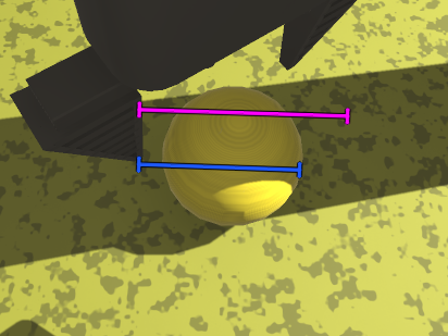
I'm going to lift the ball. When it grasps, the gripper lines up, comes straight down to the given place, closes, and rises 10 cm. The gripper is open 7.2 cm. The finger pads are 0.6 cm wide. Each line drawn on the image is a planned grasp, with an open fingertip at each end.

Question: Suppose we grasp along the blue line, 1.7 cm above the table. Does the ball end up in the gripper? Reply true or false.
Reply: true
